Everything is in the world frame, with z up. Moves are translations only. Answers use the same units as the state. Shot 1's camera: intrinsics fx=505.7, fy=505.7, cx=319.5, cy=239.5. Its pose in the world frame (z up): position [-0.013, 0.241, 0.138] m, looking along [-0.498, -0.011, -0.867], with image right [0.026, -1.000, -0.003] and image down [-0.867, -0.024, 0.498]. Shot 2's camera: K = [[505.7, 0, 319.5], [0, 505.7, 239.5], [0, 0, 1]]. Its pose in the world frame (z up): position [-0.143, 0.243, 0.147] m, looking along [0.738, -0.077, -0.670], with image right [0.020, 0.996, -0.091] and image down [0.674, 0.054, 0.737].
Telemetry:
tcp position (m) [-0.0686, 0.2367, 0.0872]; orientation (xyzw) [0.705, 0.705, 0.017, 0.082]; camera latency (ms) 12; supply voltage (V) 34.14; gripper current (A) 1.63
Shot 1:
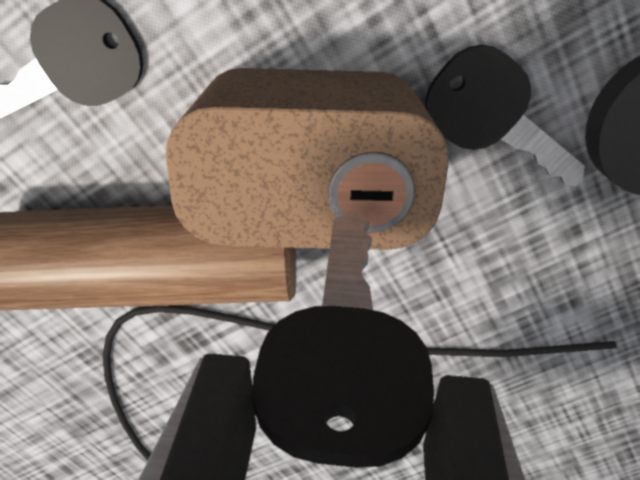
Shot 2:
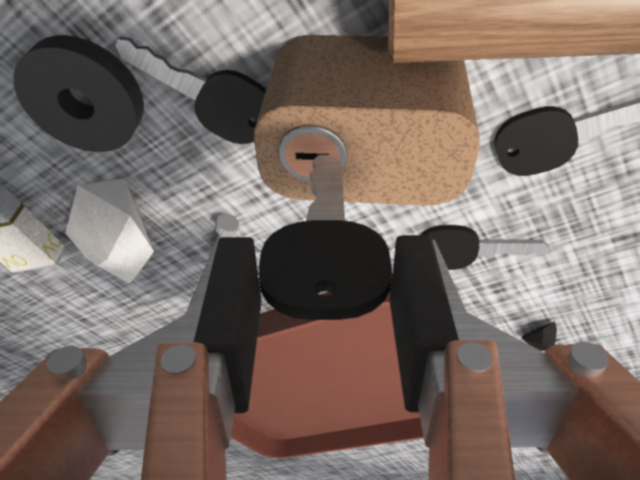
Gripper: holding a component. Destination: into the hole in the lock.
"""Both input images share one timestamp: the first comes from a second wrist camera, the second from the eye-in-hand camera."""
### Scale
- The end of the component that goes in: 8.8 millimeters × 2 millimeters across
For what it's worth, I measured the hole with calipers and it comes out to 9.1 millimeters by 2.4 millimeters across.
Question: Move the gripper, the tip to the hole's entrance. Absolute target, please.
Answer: [-0.0657, 0.2331, 0.0830]
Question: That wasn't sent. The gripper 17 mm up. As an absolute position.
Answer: [-0.0686, 0.2367, 0.1042]
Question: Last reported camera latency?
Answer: 12 ms
